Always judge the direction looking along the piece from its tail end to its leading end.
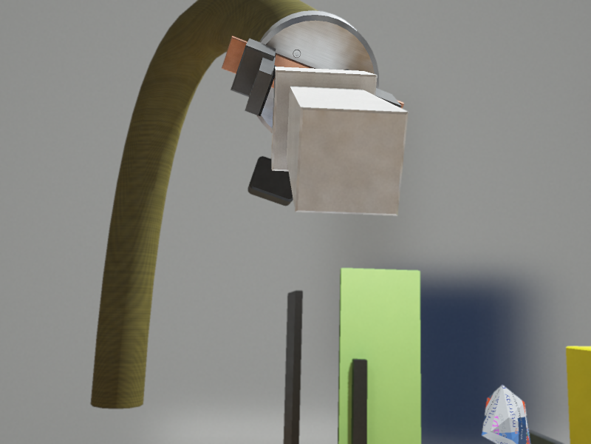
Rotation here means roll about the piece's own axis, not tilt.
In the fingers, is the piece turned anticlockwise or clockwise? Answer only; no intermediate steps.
Clockwise
